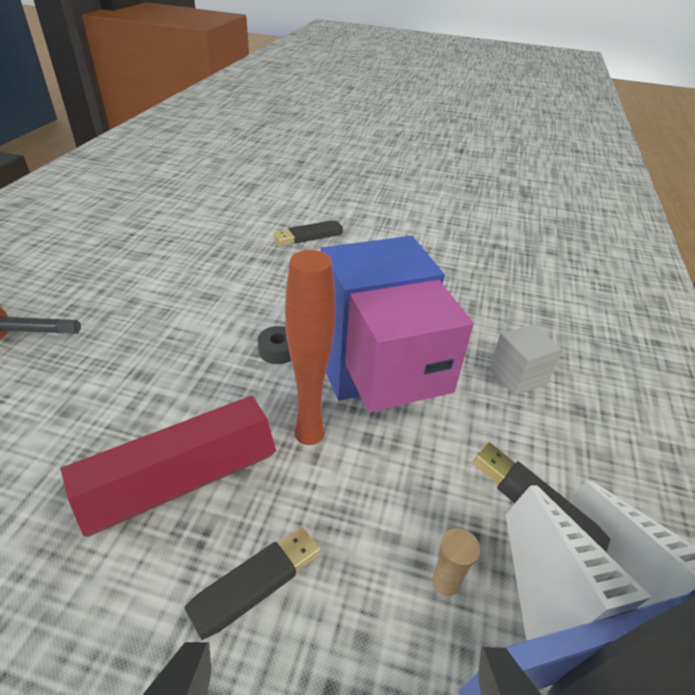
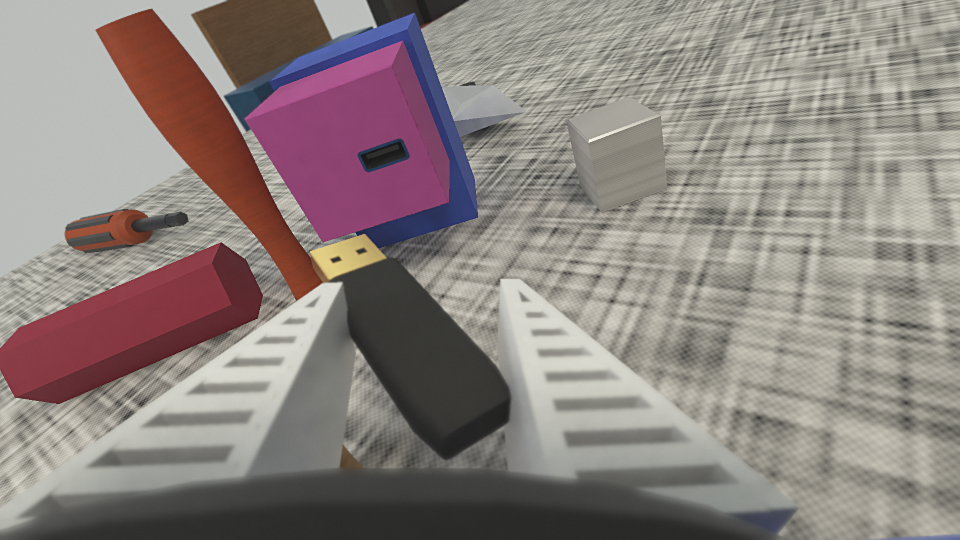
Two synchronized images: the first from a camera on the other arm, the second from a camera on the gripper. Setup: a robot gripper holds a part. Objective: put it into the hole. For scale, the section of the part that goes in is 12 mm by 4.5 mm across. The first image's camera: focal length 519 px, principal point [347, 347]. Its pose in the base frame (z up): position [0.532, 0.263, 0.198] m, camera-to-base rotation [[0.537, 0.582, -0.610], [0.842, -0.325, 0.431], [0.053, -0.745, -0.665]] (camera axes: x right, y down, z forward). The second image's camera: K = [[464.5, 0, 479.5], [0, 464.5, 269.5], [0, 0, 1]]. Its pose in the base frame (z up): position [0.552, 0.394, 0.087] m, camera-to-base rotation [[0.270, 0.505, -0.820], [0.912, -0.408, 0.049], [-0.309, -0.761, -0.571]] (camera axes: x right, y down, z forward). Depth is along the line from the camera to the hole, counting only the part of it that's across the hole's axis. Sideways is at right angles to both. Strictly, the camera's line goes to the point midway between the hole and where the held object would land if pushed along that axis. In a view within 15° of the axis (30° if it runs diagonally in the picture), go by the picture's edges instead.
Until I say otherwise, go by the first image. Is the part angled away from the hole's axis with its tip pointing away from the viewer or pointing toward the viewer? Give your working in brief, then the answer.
If it were straight, the part would be seen about 63° from end-on
It's seen about 90° from end-on
Its tail end leans 90 - 63 = 27° away from the viewer, so its tip points toward the viewer
So: Toward

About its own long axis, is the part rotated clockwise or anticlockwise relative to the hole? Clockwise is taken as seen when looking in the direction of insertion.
Clockwise

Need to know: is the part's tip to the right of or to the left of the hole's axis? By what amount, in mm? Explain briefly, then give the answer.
Tip at [479, 451], hole at [438, 366]
Gap along the axis ≈ 44.1 mm
Pushed straight in, it lands at [428, 371]
Its miss has a component of 11.3 px to the left
Scale that way ≈ 2.35 px/mm
Offset = 11.3 / 2.35 = 4.8 mm
So: Left, 4.8 mm

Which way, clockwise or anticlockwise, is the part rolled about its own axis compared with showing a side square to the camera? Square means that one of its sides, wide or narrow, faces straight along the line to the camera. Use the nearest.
Anticlockwise
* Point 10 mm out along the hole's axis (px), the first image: [449, 382]
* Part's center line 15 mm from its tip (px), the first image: [513, 479]
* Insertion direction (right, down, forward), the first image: [-0.32, -0.64, 0.69]
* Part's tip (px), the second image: [339, 250]
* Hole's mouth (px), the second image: [383, 155]
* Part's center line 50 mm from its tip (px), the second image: [477, 424]
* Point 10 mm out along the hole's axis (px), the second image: [379, 170]
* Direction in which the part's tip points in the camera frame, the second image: [-0.58, -0.51, 0.64]
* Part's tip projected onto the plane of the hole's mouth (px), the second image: [369, 165]
